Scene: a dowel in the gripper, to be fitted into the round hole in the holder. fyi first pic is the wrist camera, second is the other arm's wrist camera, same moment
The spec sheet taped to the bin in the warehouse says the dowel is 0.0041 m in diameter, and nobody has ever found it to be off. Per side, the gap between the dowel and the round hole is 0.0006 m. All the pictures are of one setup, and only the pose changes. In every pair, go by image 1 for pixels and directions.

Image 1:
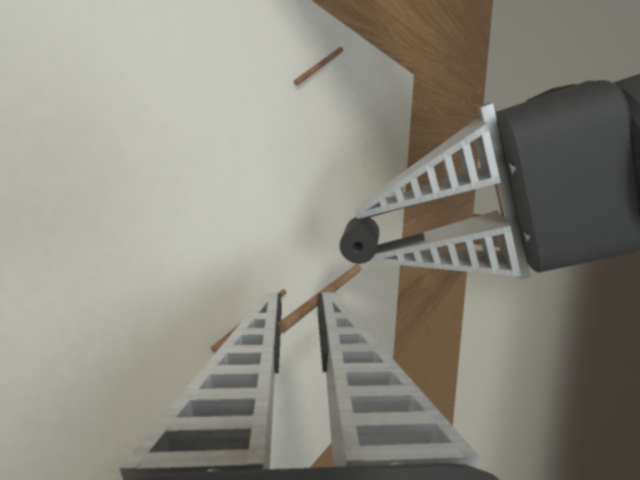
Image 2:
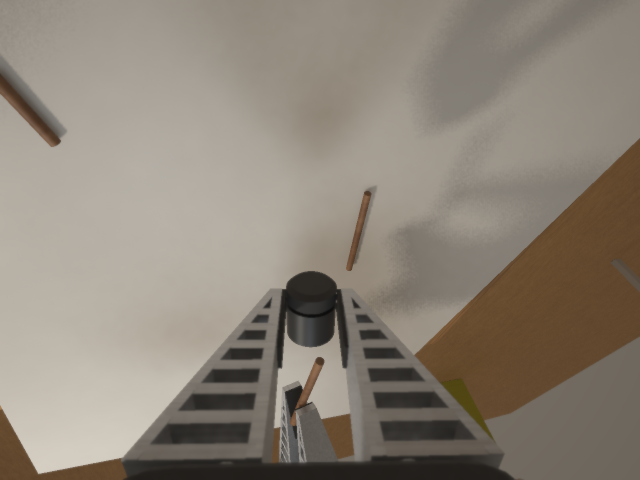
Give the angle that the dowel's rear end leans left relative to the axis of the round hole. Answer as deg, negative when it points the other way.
17

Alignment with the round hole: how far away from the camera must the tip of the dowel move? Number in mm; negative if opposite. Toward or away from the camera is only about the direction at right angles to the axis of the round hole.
-3.2

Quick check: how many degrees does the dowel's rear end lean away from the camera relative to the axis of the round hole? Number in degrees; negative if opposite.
-2
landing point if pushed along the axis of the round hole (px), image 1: [361, 253]
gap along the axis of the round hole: 17.2 mm

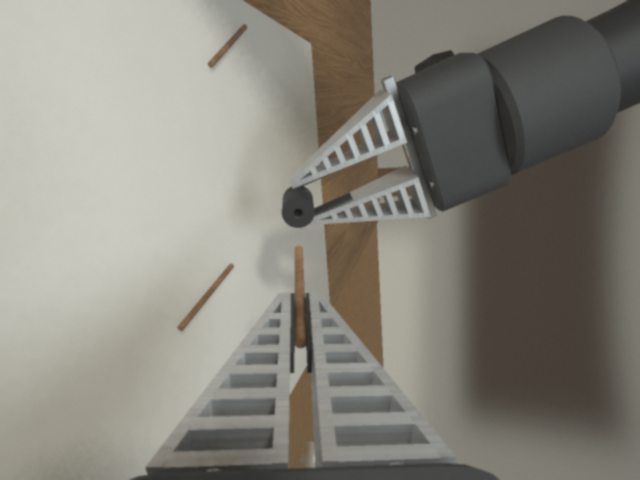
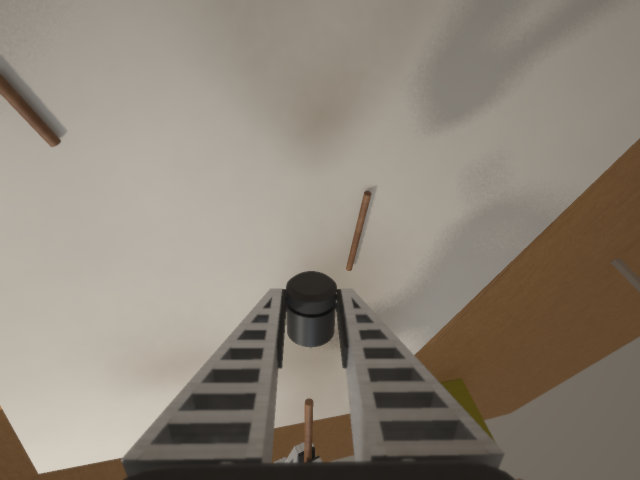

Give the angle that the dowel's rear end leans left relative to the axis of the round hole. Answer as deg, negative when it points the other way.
0

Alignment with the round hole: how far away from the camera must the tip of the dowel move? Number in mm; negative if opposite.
0.1

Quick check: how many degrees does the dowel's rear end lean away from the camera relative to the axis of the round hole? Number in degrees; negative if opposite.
0
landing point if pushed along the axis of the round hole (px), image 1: [297, 213]
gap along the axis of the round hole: 44.9 mm

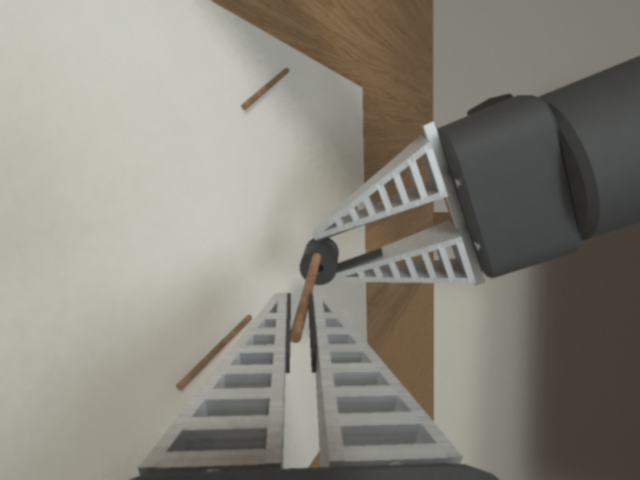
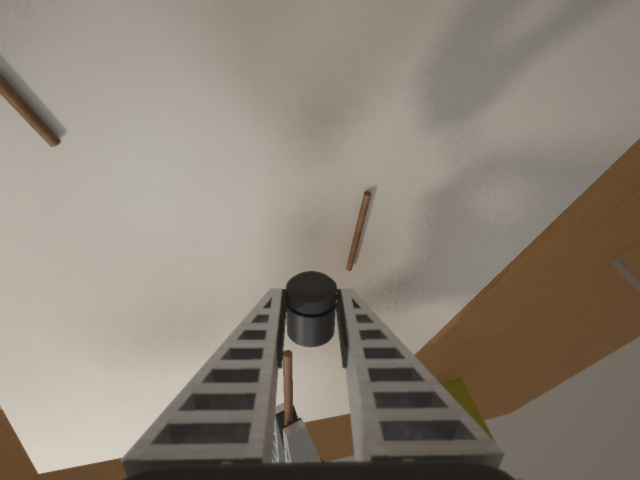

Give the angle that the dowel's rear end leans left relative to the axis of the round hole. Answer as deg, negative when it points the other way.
0

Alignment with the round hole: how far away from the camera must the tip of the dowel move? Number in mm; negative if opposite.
10.3

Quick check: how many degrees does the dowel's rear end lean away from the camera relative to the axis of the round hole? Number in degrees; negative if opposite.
0
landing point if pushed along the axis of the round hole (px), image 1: [318, 250]
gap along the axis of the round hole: 8.7 mm
